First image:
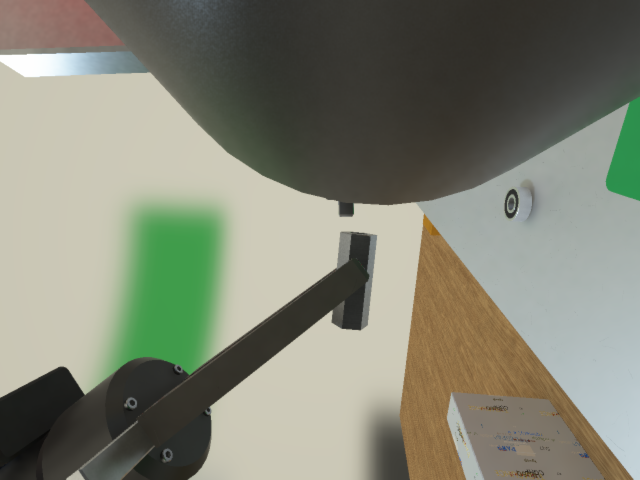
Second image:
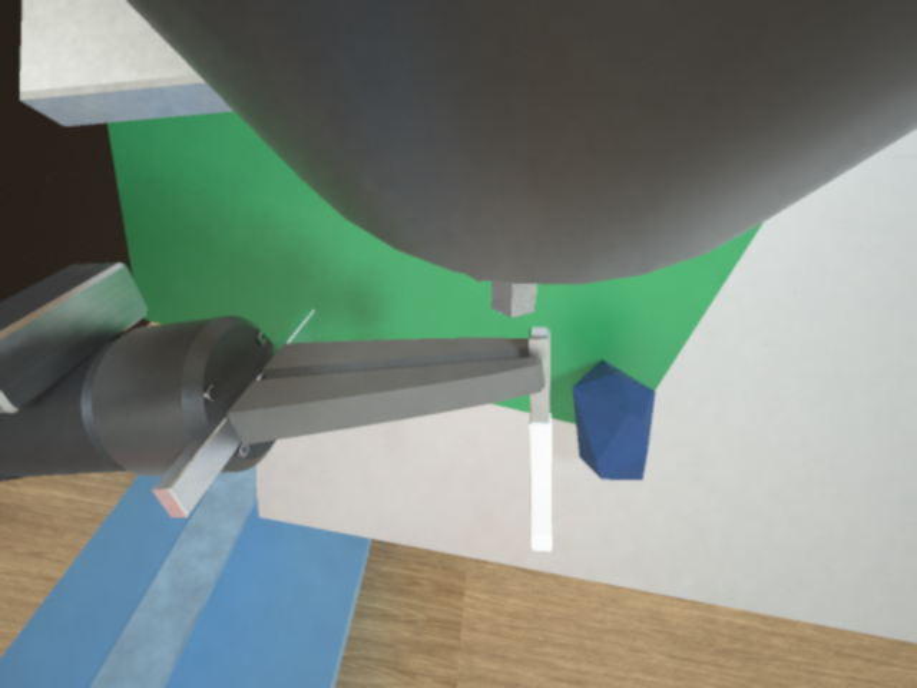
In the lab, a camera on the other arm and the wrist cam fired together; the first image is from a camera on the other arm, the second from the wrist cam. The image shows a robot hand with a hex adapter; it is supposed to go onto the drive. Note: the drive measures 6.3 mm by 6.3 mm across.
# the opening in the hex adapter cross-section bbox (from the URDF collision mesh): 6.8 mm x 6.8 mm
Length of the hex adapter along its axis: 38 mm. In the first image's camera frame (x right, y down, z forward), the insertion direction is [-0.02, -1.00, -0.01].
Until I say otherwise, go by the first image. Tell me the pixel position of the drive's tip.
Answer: (346, 216)

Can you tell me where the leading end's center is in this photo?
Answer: (358, 233)

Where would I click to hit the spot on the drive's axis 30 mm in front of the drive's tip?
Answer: (347, 287)

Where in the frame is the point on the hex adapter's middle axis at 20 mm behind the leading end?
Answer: (353, 282)

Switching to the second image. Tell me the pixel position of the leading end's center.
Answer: (513, 304)

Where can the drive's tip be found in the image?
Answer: (539, 331)

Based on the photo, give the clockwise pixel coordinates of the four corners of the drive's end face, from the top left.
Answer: (530, 327), (547, 327), (548, 335), (530, 335)

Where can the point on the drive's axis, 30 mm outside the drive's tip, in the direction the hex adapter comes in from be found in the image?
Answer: (538, 236)

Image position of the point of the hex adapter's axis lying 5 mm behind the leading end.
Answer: (514, 290)

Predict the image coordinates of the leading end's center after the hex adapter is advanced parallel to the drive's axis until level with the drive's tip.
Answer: (514, 324)

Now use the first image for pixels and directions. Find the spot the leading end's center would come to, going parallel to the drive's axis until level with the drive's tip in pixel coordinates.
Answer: (358, 215)

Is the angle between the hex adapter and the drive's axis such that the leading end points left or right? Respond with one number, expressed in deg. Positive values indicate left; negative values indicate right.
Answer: -7

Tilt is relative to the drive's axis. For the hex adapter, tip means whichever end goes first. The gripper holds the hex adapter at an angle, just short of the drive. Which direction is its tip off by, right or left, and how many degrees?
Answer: Right, 7 degrees

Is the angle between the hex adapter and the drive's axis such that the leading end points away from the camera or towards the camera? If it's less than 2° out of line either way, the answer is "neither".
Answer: towards

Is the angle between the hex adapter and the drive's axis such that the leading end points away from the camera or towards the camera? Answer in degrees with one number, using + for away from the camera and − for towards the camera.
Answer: -4

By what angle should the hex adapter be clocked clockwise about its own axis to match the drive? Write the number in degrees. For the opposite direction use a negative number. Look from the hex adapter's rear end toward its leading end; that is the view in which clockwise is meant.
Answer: -3

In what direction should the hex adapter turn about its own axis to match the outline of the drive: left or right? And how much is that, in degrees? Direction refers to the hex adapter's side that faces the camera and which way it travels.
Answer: 3° left

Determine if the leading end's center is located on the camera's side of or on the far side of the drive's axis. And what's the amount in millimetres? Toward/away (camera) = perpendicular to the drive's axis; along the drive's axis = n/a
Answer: 7.4 mm to the camera's side
